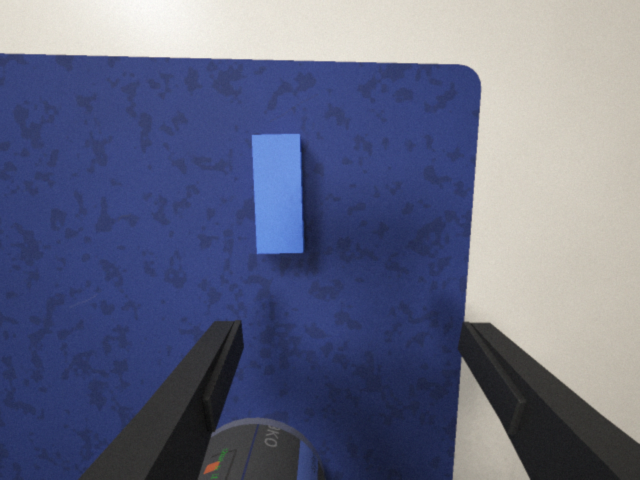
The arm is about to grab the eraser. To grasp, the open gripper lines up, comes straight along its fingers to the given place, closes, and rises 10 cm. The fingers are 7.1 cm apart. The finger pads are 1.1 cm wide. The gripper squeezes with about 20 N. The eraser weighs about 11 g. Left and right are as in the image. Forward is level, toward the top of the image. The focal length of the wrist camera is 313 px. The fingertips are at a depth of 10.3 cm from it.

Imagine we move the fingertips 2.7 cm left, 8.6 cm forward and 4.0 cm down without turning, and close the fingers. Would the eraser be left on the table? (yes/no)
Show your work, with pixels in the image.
Open fingertips: (197, 102) and (363, 103)
Their height above the table: 1.7 cm
Way in: clear.
Between the pads: nothing. They close 1.4 cm to the side of it.
Answer: yes
